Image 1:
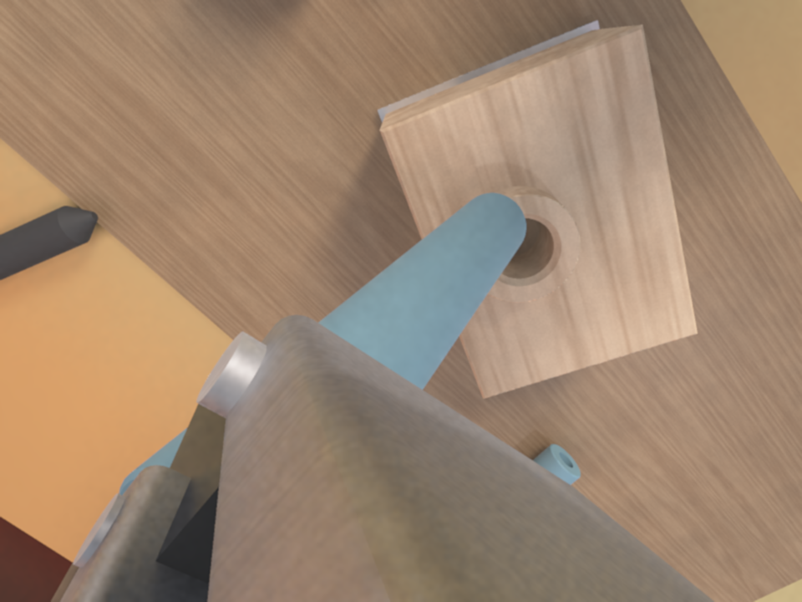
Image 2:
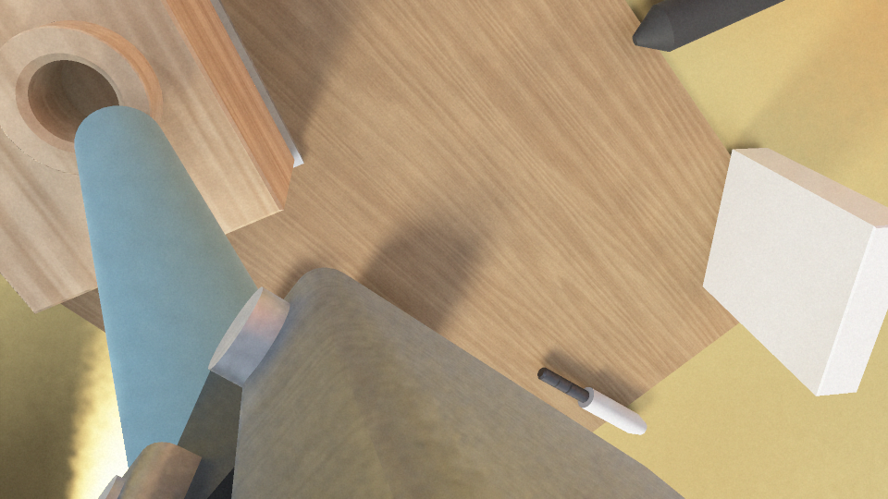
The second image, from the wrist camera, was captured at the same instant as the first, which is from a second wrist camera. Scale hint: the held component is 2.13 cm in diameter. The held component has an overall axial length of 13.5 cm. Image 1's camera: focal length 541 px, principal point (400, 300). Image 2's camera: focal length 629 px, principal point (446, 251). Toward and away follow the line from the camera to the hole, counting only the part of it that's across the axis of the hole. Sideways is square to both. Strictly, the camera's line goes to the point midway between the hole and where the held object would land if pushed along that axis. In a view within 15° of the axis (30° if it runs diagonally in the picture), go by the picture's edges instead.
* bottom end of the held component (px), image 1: (492, 226)
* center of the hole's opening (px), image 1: (522, 251)
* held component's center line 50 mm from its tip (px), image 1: (442, 280)
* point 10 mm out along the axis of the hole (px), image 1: (528, 261)
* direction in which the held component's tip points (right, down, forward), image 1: [0.38, -0.37, 0.85]
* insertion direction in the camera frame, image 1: [0.01, -0.42, 0.91]
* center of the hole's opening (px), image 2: (71, 104)
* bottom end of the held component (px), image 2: (122, 147)
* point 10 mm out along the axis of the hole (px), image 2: (55, 114)
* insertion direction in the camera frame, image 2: [-0.15, -0.44, 0.88]
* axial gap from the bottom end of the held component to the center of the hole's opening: 5.0 mm
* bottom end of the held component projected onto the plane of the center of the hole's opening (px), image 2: (128, 141)
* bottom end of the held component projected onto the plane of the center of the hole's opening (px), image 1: (490, 221)

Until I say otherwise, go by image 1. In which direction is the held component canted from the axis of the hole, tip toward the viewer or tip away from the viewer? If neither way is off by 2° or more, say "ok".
away

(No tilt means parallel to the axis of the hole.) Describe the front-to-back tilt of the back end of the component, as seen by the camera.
Leaning toward the camera

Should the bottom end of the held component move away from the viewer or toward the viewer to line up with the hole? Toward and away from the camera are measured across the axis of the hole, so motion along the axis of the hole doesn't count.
away

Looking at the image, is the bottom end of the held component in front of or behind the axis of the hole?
in front

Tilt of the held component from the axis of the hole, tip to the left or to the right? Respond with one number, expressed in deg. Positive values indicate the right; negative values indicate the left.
+18
